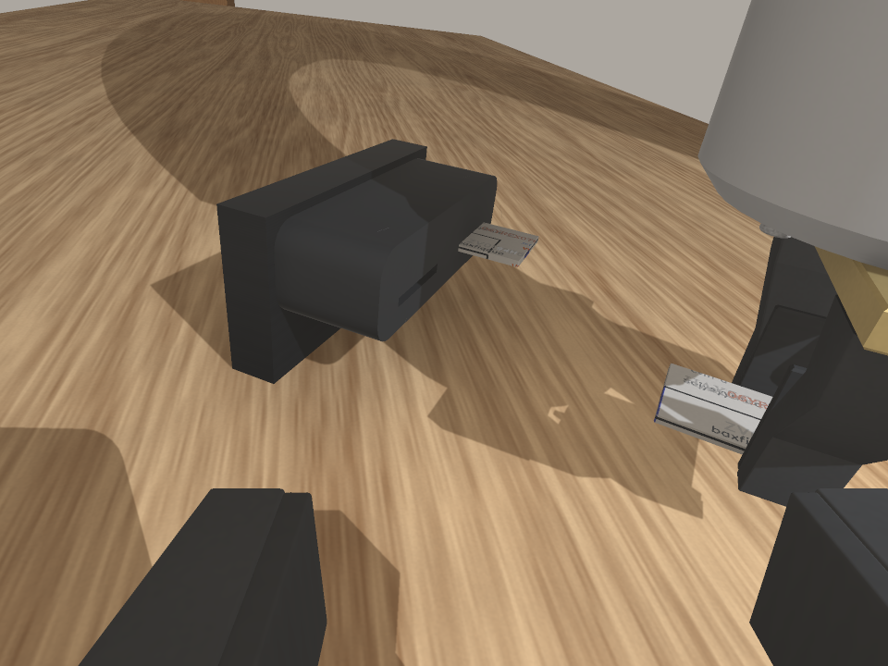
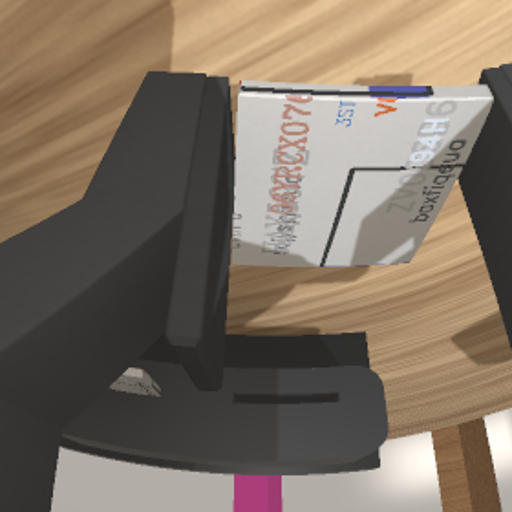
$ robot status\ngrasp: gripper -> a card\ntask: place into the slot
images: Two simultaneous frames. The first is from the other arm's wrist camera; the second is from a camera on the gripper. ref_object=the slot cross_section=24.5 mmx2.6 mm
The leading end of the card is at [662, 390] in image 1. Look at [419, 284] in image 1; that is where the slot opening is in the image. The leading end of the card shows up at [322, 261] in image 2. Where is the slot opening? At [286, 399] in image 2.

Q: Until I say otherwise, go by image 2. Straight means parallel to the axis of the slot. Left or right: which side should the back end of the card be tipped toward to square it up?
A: Left
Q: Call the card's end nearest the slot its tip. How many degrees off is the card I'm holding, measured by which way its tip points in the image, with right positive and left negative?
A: -4°
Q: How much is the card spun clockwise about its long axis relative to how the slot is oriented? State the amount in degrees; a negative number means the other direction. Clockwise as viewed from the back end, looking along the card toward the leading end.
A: 0
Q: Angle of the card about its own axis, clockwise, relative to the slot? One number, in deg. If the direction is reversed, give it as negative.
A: 0
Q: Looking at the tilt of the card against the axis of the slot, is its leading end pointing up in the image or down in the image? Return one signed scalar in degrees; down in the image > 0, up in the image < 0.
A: 0
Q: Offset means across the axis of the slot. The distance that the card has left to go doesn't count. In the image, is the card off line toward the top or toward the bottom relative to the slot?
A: Toward the top
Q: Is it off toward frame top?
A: Yes
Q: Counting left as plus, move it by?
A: 4 mm
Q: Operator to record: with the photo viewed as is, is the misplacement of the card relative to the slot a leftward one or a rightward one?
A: Rightward
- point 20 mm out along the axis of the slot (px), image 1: [490, 305]
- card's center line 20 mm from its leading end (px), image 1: [754, 422]
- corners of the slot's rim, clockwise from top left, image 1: [398, 298], [437, 263], [436, 272], [398, 307]
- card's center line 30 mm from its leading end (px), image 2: [369, 107]
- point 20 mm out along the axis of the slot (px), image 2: [288, 381]
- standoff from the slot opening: 65 mm
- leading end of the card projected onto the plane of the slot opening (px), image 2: [301, 374]
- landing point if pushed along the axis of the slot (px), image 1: [410, 312]
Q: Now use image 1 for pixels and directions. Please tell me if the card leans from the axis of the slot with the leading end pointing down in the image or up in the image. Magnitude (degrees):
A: up, 2°
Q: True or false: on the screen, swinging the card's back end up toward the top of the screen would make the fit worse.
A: False
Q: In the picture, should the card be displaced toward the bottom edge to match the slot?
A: No
